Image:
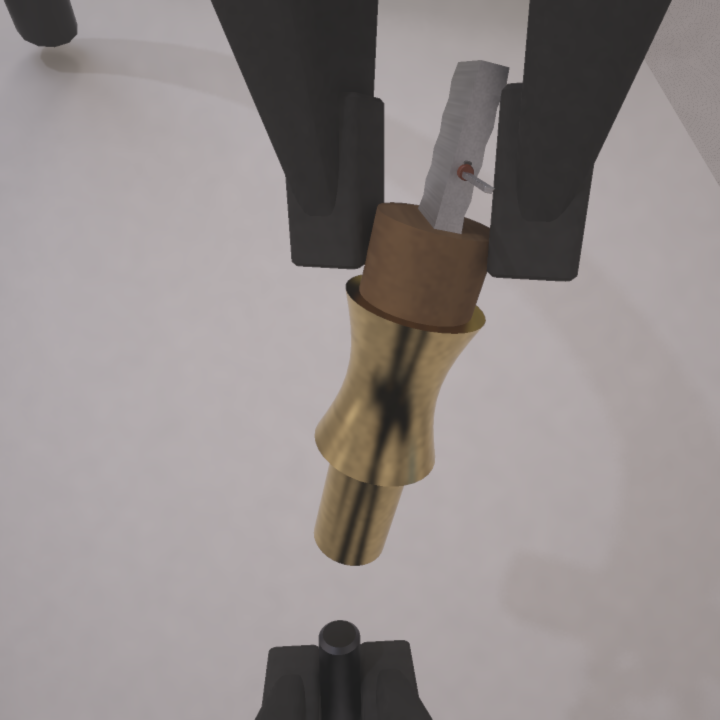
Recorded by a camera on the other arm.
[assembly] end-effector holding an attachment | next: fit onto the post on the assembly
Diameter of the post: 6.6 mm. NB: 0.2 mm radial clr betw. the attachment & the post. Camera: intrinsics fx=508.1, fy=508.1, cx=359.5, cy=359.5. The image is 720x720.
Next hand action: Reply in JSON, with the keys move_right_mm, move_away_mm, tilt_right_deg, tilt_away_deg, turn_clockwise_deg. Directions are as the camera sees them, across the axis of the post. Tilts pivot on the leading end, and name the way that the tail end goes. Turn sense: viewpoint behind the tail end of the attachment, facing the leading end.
{"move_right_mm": -1.8, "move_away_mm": -5.8, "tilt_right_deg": -12, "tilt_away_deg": 10, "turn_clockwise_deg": 0}
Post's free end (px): [339, 633]
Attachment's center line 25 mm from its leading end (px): [384, 409]
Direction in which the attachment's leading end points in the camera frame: [-0.21, 0.86, 0.46]
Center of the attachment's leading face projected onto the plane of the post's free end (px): [349, 604]
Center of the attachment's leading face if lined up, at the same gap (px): [337, 562]
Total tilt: 16°
